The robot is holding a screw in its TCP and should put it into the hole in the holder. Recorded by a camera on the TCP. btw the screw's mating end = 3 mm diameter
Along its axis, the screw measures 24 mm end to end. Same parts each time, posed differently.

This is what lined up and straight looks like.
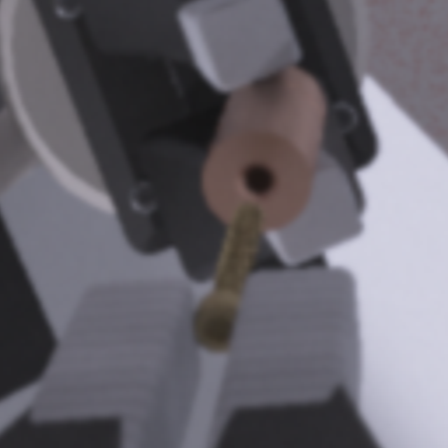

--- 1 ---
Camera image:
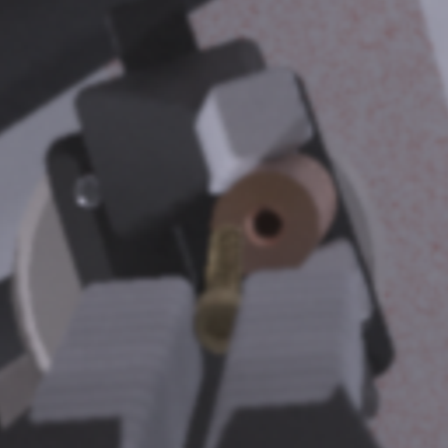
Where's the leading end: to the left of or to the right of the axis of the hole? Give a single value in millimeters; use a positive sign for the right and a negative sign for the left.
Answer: -2.7
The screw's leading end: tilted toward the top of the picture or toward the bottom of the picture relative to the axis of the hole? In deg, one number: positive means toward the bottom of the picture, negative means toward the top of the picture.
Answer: -9
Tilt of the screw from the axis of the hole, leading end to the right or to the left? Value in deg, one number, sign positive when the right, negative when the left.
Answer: -6

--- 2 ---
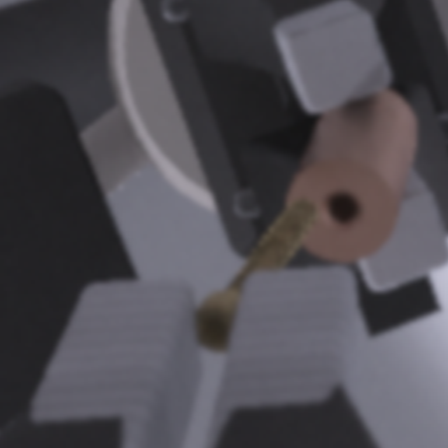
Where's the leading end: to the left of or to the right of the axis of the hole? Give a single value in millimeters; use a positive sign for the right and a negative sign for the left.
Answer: -3.4
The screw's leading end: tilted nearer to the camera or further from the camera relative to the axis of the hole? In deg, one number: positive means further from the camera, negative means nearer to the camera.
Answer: -4
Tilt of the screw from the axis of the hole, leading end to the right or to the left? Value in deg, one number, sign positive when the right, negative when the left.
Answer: 8

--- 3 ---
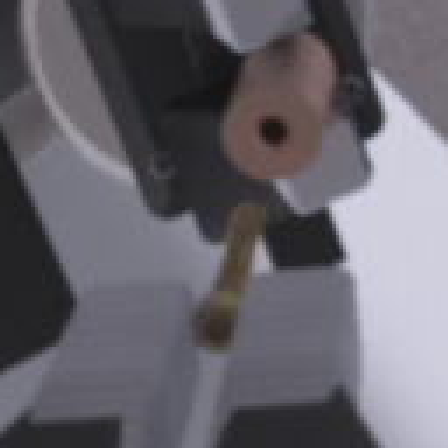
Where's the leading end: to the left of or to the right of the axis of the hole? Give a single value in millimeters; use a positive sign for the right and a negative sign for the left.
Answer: -0.1
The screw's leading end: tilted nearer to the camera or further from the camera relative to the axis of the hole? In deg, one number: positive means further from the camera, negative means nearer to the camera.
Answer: 0
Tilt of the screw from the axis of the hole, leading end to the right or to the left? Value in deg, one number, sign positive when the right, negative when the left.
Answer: 0

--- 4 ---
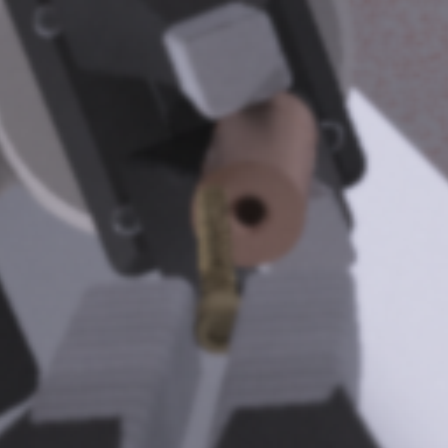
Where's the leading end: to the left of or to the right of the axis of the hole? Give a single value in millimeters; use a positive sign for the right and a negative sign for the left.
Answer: -3.8
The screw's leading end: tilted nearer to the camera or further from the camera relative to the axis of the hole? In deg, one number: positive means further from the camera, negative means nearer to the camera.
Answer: -3
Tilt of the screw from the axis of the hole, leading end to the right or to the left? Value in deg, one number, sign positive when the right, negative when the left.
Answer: -9

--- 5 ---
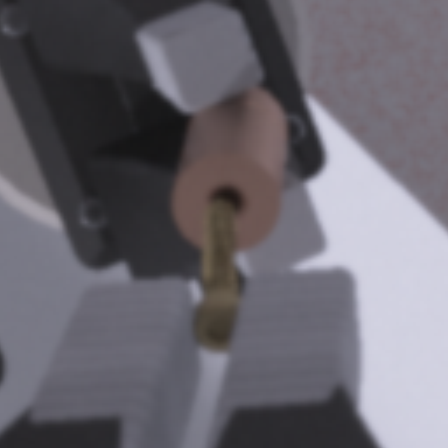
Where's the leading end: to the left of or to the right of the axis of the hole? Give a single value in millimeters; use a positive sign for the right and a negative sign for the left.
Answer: -0.5
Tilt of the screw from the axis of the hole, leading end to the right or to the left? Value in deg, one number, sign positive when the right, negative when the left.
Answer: -4

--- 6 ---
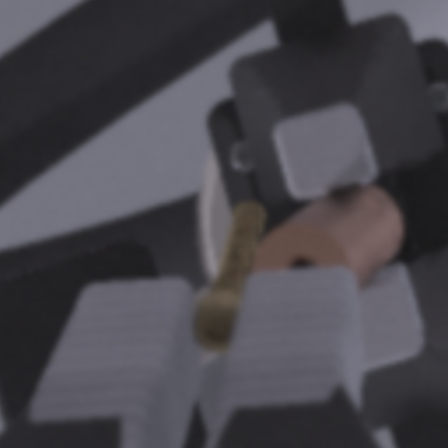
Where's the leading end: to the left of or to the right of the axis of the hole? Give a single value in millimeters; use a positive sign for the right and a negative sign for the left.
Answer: -0.3
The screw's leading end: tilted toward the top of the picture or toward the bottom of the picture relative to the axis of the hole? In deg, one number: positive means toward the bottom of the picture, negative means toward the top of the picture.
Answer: -10
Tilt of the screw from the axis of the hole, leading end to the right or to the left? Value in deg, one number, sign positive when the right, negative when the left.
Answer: -13
